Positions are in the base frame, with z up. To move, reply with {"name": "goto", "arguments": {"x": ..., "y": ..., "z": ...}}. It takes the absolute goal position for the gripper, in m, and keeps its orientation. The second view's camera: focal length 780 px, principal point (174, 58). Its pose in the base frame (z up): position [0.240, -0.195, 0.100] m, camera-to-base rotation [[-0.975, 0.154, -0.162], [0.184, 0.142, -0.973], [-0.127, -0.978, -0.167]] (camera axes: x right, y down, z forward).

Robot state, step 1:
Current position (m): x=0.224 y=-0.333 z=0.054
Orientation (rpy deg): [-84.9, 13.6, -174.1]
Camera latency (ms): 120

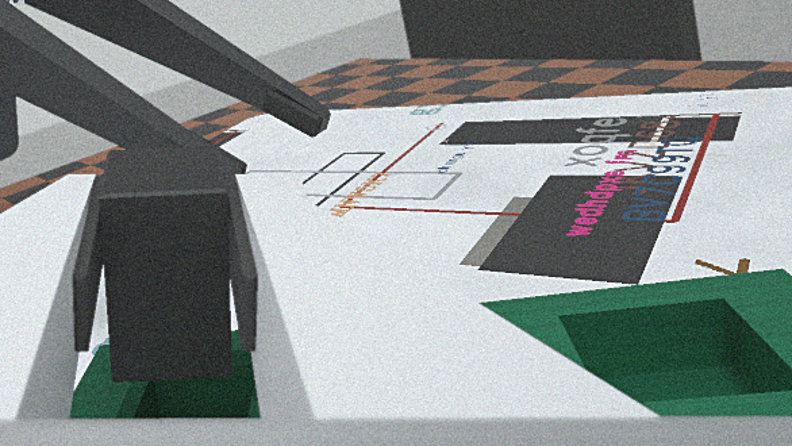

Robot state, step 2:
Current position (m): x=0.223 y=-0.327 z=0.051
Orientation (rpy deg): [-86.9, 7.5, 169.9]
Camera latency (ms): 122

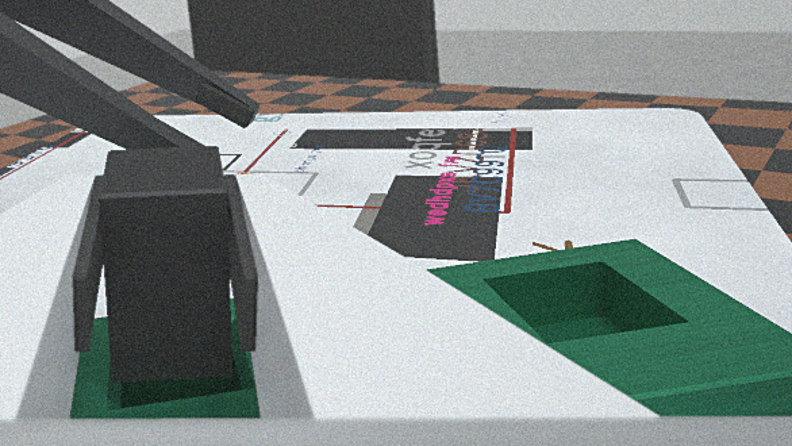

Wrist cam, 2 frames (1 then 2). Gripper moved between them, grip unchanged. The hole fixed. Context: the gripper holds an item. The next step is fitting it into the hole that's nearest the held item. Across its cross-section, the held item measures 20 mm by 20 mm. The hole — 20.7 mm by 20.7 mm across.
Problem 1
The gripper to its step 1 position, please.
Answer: {"name": "goto", "arguments": {"x": 0.224, "y": -0.333, "z": 0.054}}
